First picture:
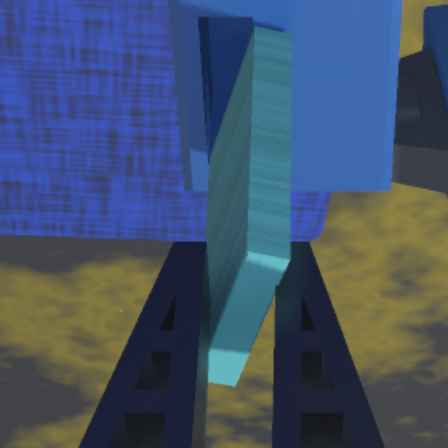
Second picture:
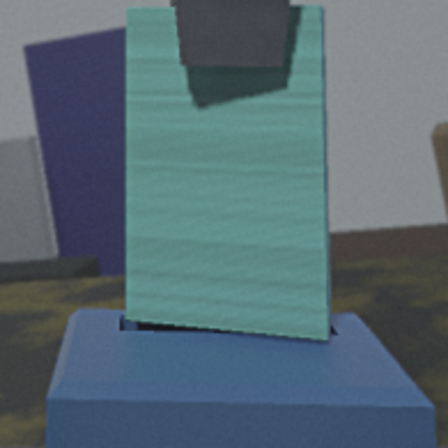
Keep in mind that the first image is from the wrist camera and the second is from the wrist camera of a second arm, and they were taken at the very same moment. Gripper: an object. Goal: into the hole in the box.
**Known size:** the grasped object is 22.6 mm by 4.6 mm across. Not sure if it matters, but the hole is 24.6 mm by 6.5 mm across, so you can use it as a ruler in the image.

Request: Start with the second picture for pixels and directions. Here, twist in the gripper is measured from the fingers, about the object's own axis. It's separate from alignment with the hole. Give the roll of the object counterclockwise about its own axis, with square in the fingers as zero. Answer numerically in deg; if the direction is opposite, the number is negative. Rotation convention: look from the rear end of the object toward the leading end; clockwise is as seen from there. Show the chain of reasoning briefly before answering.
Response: Across its leading end, its midline runs from (131, 316) to (329, 335)
Square in the fingers, that would run from (127, 323) to (327, 327)
So it's rolled about 16° clockwise
Final answer: -16
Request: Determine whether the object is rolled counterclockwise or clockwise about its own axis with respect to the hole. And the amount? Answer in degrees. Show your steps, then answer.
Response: Across its leading end, its midline runs from (131, 316) to (329, 335)
Matched to the hole, that would run from (127, 323) to (327, 327)
So it's rolled about 16° clockwise
Final answer: 16° clockwise
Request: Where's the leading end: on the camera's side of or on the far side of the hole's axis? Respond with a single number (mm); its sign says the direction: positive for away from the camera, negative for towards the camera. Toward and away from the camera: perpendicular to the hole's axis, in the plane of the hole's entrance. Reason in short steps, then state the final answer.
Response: The second picture: leading end at (227, 325), hole at (225, 324)
The first picture: leading end at (249, 97), hole at (229, 94)
Let g be the gap along the axis, d the offset away from the second picture's camera, and s the offset to the right in the second picture
s ≈ 0.2 mm
In the second picture it looks -0.1 mm out along the axis: 0.96 g + 0.26 d = -0.1
In the first picture it looks 2.5 mm across the axis (right is positive): -1.0 d + 0.01 s = 2.5
Solving: g = 0.6 mm, d = -2.5 mm
Final answer: -2.5
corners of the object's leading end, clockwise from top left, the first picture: (254, 25), (291, 33), (244, 163), (209, 156)
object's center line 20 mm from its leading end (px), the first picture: (244, 214)
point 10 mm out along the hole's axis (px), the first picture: (226, 150)
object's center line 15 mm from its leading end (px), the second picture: (225, 190)
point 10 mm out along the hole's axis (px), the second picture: (224, 236)
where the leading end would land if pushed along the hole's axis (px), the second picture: (227, 330)
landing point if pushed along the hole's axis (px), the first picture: (249, 94)
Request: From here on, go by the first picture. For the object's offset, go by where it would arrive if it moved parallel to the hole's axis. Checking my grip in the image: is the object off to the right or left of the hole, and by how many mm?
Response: Right, 2.5 mm
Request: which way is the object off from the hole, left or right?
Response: right
